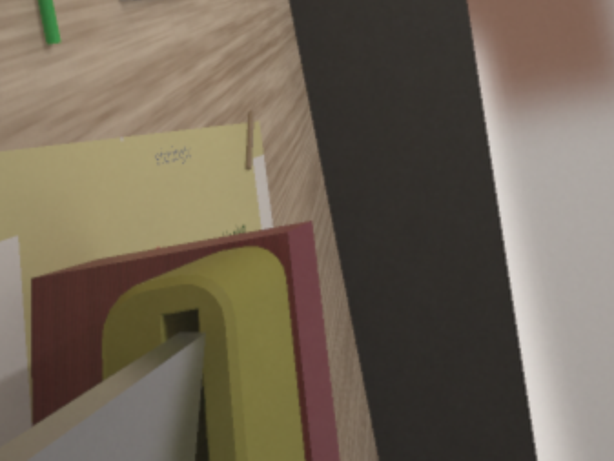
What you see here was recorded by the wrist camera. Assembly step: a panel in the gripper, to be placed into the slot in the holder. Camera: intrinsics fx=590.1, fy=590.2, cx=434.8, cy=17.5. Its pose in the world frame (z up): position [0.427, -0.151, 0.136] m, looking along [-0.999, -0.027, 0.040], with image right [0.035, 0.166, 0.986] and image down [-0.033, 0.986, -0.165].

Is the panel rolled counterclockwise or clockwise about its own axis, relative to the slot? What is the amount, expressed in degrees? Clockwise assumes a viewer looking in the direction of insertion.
Clockwise, 9.8 degrees

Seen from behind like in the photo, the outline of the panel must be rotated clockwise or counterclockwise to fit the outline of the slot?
counterclockwise

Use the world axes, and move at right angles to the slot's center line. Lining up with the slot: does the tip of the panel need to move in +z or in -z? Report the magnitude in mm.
-z, 1.9 mm

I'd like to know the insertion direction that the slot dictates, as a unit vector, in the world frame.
[-0.98, 0.21, 0.00]

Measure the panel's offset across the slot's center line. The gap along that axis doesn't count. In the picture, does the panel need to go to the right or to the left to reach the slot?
It needs to go to the left.

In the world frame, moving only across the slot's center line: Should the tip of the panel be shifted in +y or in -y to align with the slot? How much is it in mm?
-y, 2.7 mm

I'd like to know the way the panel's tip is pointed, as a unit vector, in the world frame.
[-0.98, 0.21, 0.01]

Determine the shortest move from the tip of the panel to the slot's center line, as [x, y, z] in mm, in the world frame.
[-0.6, -2.7, -1.9]
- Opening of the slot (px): (184, 391)
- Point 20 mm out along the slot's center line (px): (143, 429)
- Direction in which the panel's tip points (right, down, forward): [0.01, 0.24, 0.97]
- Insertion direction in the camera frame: [0.00, 0.24, 0.97]
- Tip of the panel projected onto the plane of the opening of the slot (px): (193, 403)
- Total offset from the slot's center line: 3.3 mm
